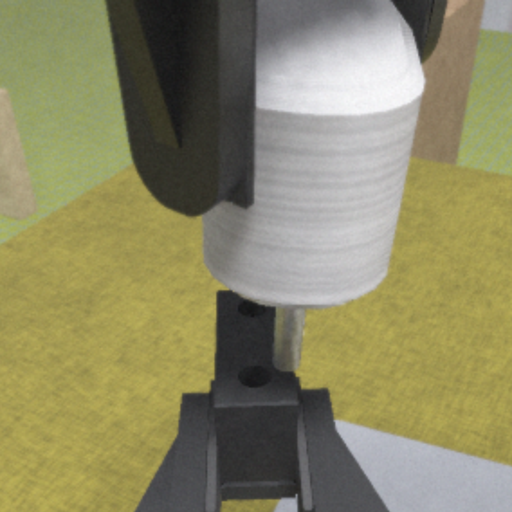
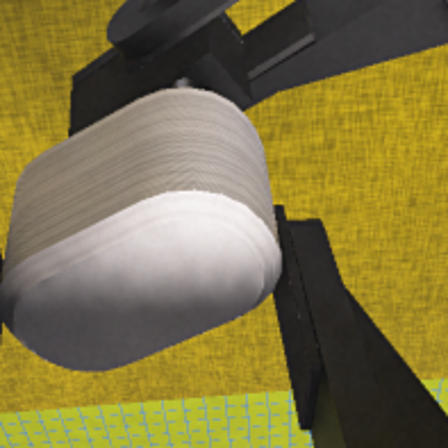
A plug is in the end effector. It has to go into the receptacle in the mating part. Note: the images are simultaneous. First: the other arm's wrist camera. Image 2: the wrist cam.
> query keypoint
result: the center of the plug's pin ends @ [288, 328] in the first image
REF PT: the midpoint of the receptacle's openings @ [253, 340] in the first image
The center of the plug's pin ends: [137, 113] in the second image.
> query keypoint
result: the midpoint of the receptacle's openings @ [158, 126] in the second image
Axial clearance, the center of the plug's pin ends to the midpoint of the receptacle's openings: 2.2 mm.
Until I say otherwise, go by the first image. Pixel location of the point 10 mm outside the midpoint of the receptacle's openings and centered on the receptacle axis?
[251, 290]
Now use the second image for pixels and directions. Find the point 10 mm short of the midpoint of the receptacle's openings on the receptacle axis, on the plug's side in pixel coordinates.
[160, 163]
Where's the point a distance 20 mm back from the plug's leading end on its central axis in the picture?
[137, 185]
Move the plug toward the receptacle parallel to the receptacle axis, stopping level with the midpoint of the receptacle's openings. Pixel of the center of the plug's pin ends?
[137, 105]
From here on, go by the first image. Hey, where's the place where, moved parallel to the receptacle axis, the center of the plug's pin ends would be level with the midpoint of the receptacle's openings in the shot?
[288, 339]
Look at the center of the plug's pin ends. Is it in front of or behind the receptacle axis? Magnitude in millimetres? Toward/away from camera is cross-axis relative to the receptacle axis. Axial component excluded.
Behind, 0.2 mm
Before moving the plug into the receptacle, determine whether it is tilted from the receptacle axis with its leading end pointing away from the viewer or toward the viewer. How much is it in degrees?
Away, 1°
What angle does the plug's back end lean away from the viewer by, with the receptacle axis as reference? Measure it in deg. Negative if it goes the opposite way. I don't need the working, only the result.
-1
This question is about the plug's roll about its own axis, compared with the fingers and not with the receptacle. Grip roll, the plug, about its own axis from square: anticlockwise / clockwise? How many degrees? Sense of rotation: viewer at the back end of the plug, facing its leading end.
Anticlockwise, 31°
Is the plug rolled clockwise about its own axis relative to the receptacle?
Yes
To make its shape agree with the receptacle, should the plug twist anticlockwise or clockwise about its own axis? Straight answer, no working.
Anticlockwise
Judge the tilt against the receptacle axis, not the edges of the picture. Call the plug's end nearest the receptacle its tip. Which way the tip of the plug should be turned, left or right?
It should be turned to the right.
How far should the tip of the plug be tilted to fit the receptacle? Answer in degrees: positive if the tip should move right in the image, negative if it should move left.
+3°
